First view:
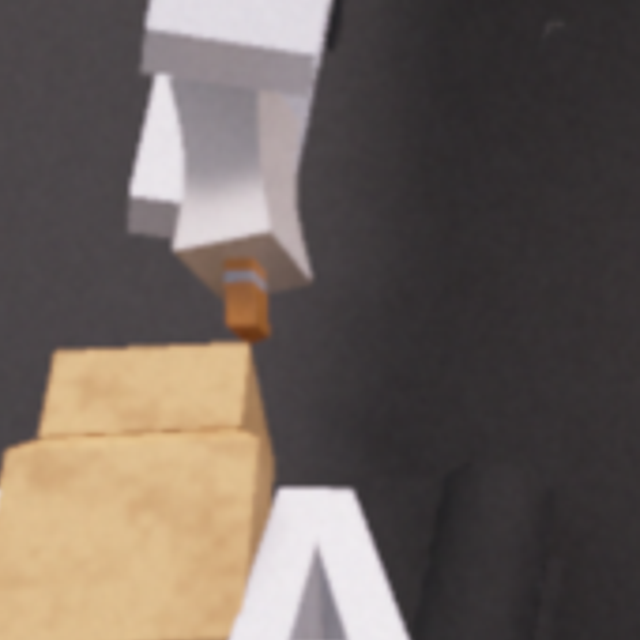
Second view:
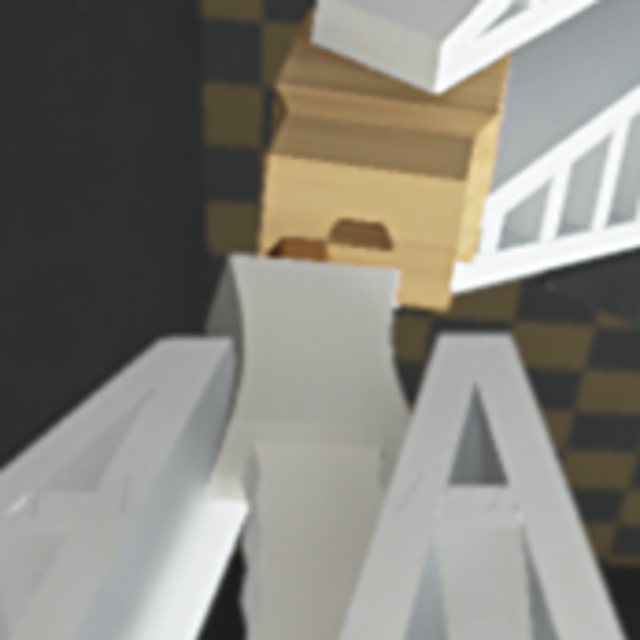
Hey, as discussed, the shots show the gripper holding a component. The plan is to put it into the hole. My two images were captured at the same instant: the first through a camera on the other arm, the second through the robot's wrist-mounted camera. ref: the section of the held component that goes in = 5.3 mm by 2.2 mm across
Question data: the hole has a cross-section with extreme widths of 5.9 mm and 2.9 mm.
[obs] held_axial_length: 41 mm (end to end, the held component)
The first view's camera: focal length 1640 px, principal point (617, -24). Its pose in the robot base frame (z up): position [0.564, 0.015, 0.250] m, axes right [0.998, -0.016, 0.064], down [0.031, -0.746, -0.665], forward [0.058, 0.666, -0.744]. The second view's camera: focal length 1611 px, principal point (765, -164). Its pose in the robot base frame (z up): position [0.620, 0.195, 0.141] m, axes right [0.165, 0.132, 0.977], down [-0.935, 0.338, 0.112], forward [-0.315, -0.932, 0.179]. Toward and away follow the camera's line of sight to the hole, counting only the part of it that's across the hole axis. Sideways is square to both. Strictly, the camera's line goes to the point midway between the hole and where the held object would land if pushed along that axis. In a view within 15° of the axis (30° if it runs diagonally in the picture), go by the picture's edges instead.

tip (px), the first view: (250, 333)
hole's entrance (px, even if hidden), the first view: (170, 410)
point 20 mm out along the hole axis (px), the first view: (198, 199)
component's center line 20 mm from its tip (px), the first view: (236, 112)
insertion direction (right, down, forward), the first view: [0.08, 0.69, -0.72]
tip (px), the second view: (301, 247)
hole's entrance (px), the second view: (360, 234)
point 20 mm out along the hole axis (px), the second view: (309, 398)
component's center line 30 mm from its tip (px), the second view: (318, 581)
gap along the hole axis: 8.9 mm
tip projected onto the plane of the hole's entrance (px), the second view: (324, 182)
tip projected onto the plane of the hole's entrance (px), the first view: (240, 432)

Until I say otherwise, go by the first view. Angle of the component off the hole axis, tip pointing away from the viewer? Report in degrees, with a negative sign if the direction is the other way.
14

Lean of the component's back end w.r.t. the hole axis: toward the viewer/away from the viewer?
toward

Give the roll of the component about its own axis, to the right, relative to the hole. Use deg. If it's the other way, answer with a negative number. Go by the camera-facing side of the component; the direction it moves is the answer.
-10

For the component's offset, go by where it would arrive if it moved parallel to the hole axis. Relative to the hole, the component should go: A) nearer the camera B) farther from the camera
A

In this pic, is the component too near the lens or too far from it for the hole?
Too far

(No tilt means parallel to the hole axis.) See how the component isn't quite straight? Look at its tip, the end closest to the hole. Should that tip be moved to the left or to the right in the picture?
Left

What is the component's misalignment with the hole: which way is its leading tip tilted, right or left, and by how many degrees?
Right, 9 degrees

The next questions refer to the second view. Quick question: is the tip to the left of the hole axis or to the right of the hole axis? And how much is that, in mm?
left, 4.2 mm

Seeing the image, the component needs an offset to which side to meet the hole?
The right

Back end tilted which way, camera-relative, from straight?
Away from the camera.
